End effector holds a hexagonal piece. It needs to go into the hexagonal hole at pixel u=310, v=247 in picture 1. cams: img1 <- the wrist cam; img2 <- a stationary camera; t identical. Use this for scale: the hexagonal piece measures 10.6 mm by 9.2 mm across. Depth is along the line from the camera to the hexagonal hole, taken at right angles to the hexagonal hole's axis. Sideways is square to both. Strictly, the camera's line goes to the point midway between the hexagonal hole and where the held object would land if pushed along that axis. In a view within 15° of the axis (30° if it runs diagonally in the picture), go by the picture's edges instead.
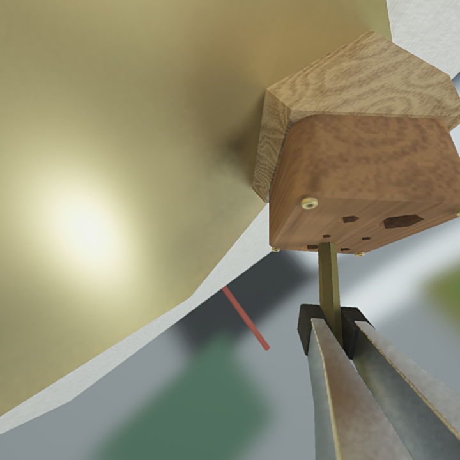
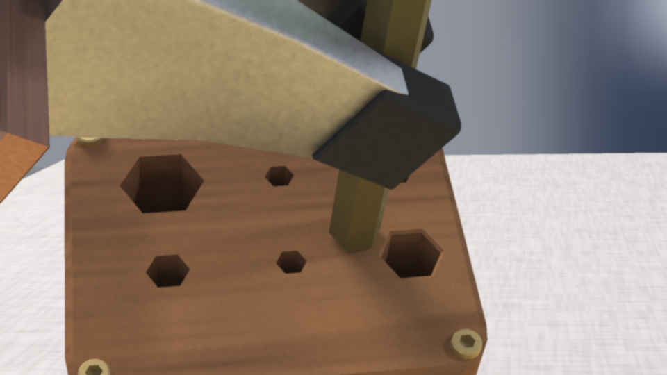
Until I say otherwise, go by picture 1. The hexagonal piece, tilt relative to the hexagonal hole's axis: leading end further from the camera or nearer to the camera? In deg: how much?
0°
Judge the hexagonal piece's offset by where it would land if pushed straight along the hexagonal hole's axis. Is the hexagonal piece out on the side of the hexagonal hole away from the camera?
No
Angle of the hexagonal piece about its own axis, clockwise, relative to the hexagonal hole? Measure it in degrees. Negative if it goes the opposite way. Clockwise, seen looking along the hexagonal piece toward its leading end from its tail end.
-2
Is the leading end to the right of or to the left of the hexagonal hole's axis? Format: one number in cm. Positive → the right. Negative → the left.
1.0
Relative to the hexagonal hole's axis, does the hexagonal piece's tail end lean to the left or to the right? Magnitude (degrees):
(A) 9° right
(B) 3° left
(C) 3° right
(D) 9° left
B
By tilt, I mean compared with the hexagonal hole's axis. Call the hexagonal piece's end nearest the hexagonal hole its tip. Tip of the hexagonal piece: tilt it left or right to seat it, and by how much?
Left by 3°
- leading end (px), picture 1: (326, 244)
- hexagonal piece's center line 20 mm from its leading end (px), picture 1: (328, 277)
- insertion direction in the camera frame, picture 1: [0.06, -0.93, 0.35]
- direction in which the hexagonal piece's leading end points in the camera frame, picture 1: [0.10, -0.94, 0.33]
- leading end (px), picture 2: (354, 231)
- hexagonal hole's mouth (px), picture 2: (411, 253)
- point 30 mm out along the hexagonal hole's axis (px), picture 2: (431, 157)
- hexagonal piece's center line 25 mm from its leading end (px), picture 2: (369, 155)
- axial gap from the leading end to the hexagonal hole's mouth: 0.0 cm
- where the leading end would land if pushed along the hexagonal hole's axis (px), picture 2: (354, 232)
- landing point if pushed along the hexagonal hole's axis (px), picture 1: (326, 243)
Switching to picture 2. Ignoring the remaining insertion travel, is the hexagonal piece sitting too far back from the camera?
Yes.
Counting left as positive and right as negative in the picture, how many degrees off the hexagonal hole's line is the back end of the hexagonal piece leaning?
-2°
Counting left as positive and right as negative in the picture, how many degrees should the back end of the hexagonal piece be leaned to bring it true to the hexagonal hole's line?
2°
